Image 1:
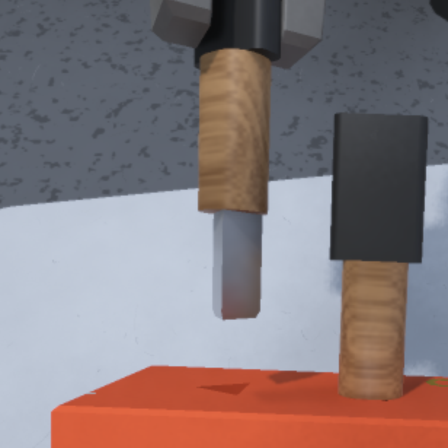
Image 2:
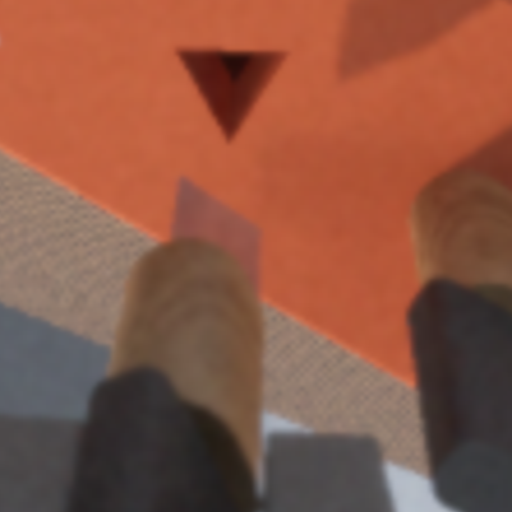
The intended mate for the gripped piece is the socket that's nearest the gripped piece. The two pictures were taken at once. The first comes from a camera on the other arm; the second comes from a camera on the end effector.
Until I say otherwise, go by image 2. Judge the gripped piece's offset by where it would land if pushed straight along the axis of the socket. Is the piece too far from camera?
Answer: Yes
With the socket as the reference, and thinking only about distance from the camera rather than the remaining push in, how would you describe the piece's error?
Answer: Further from the camera than the target
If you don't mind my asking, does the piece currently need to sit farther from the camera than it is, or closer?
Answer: closer
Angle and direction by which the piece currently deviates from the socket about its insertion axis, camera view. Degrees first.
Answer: 34.2° clockwise
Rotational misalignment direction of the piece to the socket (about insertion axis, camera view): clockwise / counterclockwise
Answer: clockwise
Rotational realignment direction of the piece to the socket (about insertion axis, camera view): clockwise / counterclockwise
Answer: counterclockwise
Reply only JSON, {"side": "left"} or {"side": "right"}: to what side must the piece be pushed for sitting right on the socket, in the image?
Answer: {"side": "right"}
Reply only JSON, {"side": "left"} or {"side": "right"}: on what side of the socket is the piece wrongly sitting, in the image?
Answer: {"side": "left"}
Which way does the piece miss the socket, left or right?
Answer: left
